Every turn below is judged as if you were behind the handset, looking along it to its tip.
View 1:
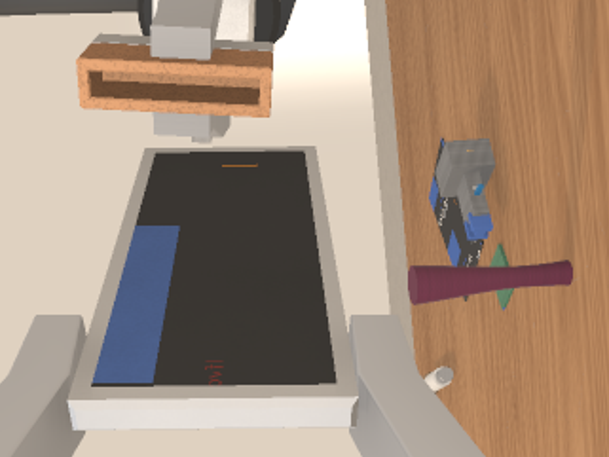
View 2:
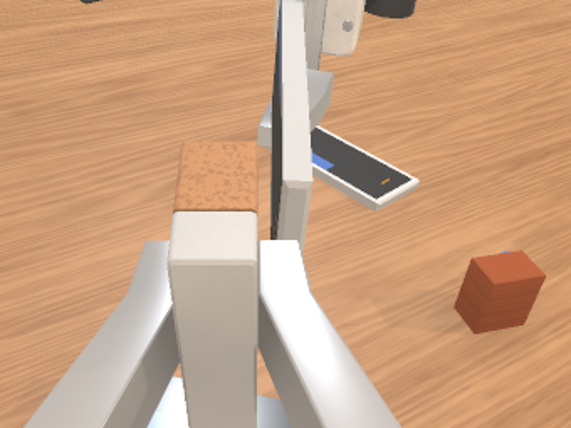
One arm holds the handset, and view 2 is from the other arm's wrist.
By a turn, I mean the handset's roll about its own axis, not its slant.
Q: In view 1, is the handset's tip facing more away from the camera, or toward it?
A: away
